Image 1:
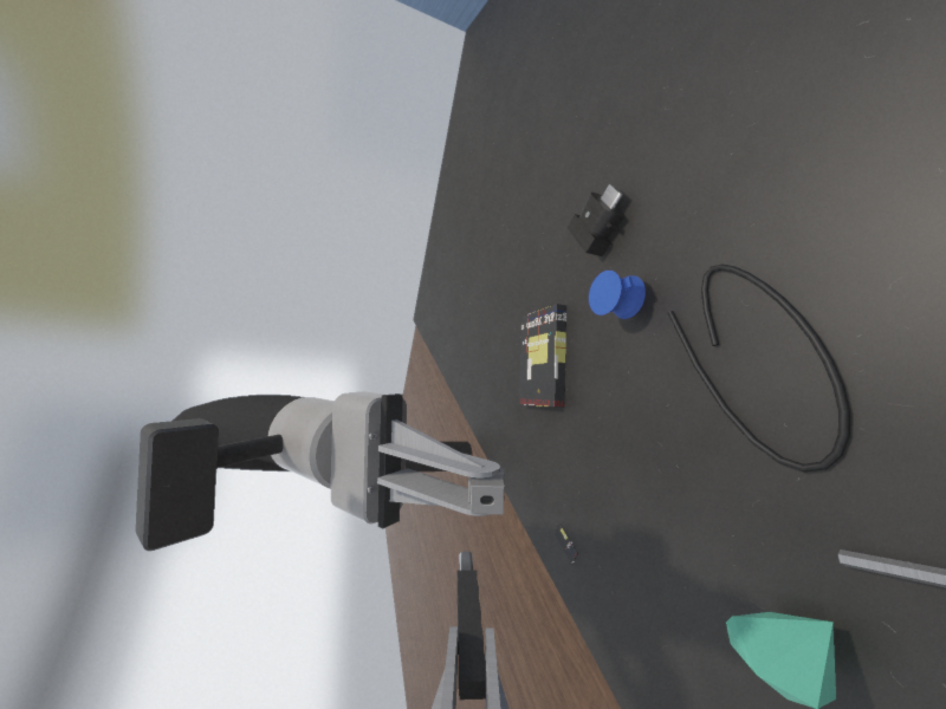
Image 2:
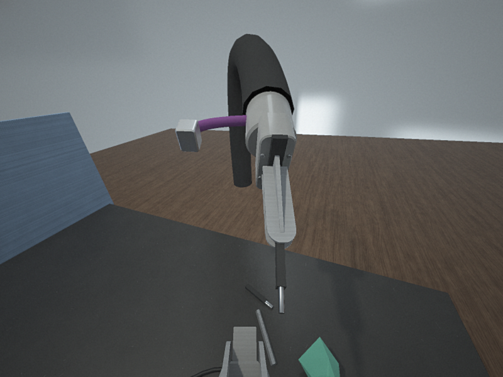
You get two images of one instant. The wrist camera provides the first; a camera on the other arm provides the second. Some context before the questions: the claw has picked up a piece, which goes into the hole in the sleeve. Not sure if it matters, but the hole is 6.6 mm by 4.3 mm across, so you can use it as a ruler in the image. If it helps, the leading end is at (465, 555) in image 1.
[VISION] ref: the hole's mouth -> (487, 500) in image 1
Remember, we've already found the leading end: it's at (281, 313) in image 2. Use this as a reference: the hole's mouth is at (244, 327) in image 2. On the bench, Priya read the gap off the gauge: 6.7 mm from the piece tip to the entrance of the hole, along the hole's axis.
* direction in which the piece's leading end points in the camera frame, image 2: [-0.08, 0.74, -0.67]
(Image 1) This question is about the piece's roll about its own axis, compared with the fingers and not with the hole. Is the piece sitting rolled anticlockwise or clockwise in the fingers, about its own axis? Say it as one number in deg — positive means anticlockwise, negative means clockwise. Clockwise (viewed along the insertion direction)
0
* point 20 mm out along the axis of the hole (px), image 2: (245, 292)
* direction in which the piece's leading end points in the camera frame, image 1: [-0.04, -0.08, 1.00]
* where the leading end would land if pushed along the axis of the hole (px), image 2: (282, 326)
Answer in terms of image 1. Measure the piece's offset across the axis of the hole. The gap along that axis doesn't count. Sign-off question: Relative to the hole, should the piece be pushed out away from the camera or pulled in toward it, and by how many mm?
In toward the camera, 22.7 mm
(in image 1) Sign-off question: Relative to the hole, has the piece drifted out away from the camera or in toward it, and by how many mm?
Out away from the camera, 22.7 mm
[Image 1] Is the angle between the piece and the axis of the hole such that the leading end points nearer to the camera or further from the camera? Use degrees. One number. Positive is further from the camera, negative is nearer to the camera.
-5
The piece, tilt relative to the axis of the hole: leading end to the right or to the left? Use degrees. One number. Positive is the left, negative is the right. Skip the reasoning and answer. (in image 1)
3
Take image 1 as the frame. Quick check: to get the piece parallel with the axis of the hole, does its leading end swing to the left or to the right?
right
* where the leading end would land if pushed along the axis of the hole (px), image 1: (466, 547)
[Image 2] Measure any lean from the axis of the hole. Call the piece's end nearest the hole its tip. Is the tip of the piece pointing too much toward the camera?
Yes
